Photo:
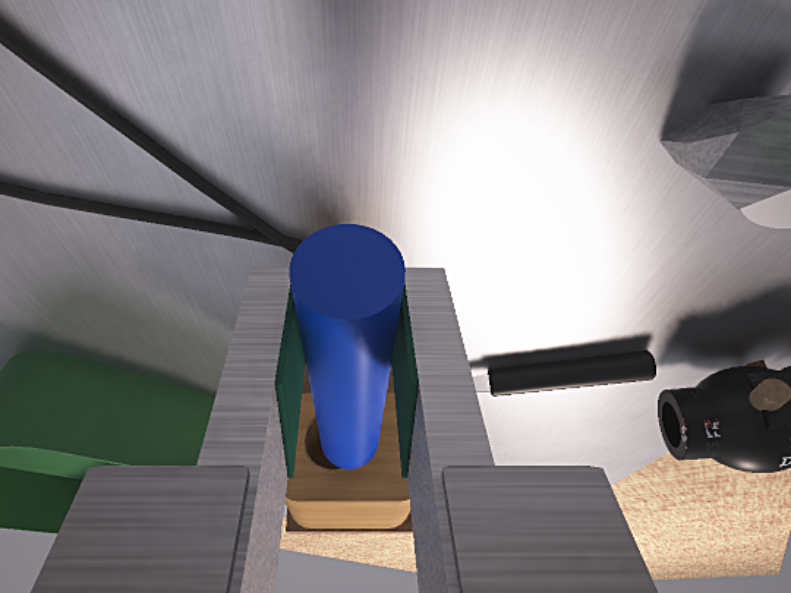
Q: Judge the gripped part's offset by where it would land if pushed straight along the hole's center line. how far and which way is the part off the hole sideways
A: 5 mm right

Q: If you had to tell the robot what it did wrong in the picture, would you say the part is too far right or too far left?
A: I'd say it's too far right.

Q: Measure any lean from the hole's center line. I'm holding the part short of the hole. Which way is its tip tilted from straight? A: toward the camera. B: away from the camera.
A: B

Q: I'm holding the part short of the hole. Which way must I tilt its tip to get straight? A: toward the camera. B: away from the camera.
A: A

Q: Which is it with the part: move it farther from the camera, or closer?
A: Move it farther from the camera, 3 mm.
